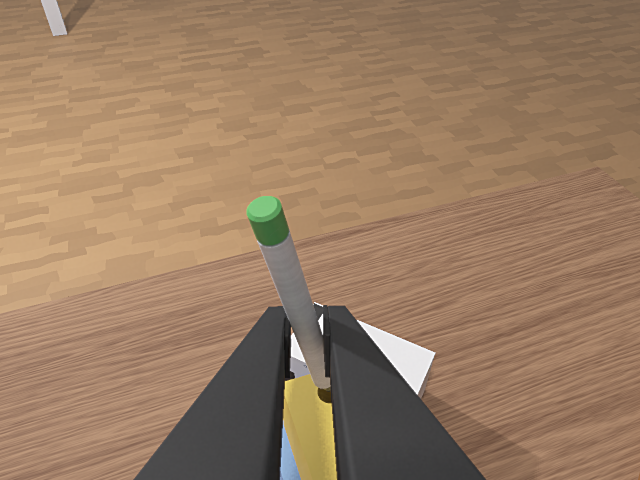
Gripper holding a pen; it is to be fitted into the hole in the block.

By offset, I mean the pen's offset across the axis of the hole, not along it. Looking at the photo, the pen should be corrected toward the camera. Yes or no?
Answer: No

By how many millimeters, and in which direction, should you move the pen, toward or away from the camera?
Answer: 1 mm away from the camera

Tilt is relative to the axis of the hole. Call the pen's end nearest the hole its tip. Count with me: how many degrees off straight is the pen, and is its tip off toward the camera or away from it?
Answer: 6.1 degrees, away from the camera.

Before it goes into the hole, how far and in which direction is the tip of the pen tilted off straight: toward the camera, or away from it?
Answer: 6.1° away from the camera

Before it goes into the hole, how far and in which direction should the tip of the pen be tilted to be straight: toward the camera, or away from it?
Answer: 6.1° toward the camera

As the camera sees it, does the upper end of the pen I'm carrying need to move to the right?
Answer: Yes

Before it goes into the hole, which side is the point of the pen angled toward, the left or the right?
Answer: It's angled toward the right.
